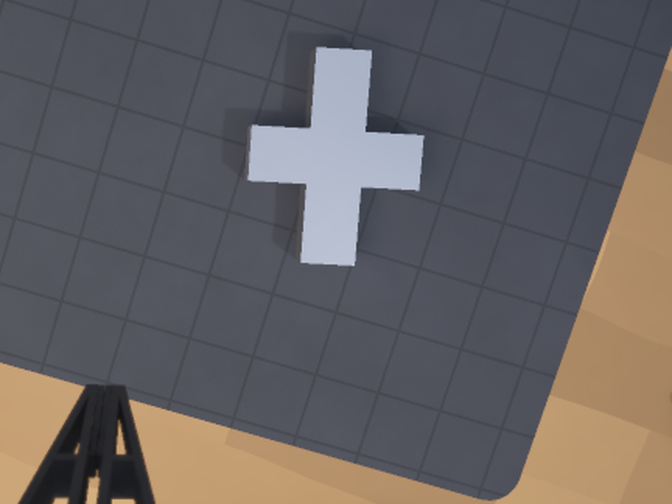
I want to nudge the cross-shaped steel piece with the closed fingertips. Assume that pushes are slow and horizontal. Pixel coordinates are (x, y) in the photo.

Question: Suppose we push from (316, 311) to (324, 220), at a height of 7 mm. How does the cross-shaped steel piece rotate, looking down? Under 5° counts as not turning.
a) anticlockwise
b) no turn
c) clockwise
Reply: b
